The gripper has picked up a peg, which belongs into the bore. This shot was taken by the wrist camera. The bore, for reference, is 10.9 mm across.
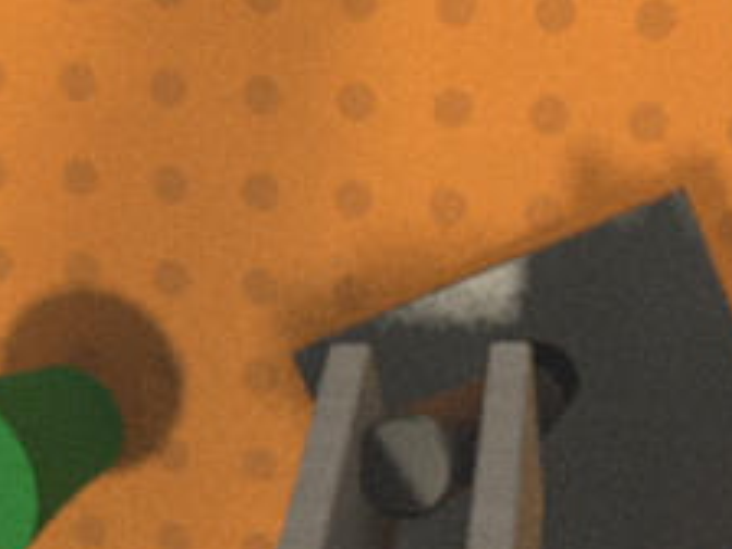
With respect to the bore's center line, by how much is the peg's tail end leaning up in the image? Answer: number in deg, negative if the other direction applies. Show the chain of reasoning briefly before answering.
Leading end at (526, 401)
30 mm back along its center line: (445, 444)
If it were straight, that would be at (477, 478)
The difference has a component of 32.0 px up in the image
At about 10.3 px/mm, that's 32.0 / 10.3 = 3.1 mm
Its tail end leans asin(3.1 / 30) = 6° that way, so its leading end points down in the image
Final answer: 6
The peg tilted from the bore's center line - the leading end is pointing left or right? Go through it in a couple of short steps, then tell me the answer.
Leading end at (526, 401)
30 mm back along its center line: (445, 444)
If it were straight, that would be at (477, 478)
The difference has a component of 31.9 px left
At about 10.56 px/mm, that's 31.9 / 10.56 = 3.0 mm
Its tail end leans asin(3.0 / 30) = 6° that way, so its leading end points right
Final answer: right
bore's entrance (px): (537, 383)
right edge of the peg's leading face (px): (558, 402)
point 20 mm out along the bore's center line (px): (512, 422)
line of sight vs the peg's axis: 17°
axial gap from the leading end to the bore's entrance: 14.3 mm
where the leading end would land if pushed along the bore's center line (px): (543, 375)
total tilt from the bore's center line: 8°
